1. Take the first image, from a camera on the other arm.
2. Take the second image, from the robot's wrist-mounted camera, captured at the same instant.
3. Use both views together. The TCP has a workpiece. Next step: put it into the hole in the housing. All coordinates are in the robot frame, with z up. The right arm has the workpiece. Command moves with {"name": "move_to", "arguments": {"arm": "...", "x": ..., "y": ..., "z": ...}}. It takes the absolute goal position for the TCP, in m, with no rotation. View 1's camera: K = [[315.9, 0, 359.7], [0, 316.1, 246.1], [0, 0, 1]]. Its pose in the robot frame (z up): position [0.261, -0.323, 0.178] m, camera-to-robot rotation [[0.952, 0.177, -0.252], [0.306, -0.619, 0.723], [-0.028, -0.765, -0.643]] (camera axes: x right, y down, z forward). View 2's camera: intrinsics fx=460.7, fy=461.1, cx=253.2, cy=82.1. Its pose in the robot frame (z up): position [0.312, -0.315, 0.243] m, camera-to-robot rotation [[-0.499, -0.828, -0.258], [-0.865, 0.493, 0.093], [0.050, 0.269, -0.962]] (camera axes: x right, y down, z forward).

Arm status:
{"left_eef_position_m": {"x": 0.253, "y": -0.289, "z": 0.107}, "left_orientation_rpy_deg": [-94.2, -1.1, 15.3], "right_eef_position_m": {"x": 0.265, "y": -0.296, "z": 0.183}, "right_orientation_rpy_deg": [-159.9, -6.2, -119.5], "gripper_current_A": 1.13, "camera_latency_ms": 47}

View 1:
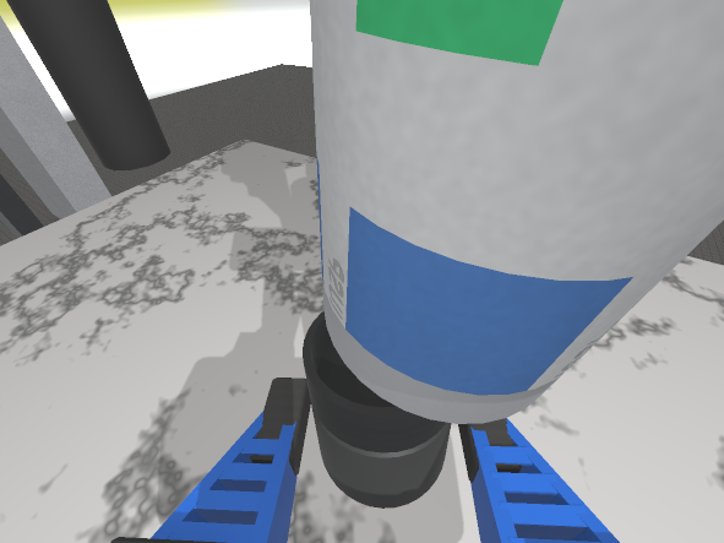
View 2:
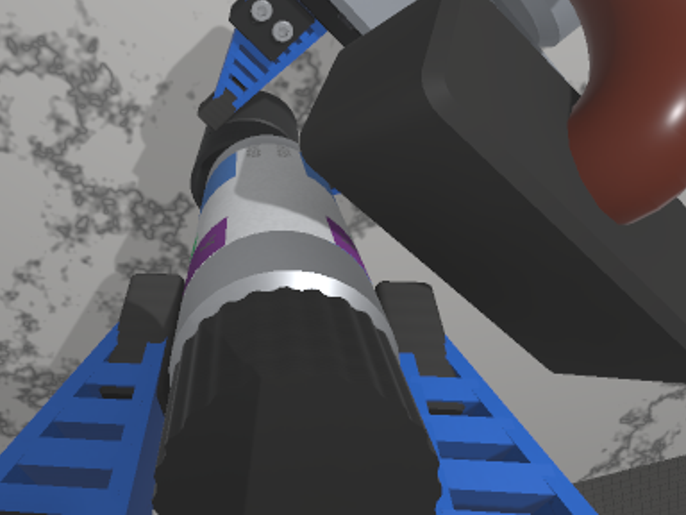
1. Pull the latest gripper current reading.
1.13 A
